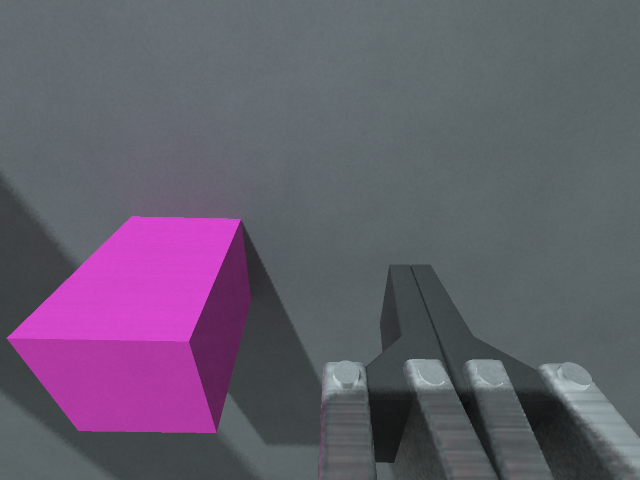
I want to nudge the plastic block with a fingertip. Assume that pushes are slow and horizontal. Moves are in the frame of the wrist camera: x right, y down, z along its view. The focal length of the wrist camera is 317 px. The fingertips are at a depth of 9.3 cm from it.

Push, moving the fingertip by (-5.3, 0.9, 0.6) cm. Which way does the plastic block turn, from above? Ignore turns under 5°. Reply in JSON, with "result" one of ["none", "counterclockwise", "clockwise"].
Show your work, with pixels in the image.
The push goes from (403, 296) to (229, 322).
In the image, it goes mostly left.
The center of mass is at (169, 312). Projected to the push's height, it's at (180, 291).
The push's line passes below the center of mass.
Pushing left, below the center of mass, turns it clockwise.
Answer: {"result": "clockwise"}
